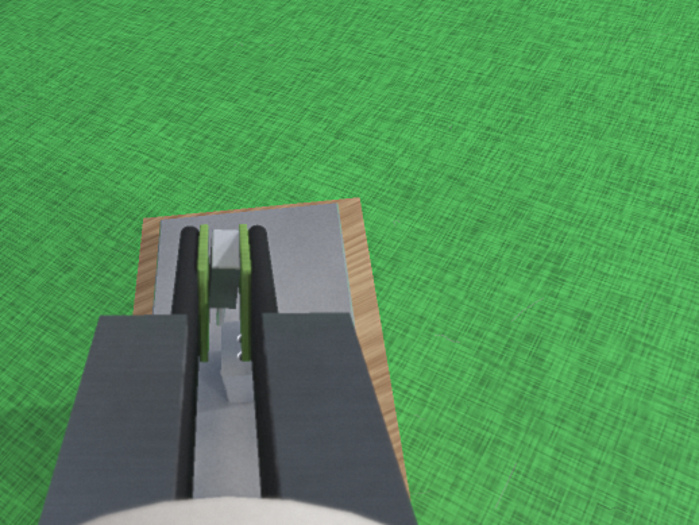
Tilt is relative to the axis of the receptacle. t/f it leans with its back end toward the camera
true
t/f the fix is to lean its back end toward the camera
false
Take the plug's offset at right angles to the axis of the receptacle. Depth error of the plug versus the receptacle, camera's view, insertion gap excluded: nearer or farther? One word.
farther
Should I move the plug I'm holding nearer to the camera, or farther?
I should move it nearer.
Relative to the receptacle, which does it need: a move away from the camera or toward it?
toward
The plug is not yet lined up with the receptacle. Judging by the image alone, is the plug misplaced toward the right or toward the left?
Toward the left
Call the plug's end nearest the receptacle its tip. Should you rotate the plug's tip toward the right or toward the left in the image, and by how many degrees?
Toward the right, 11.6°
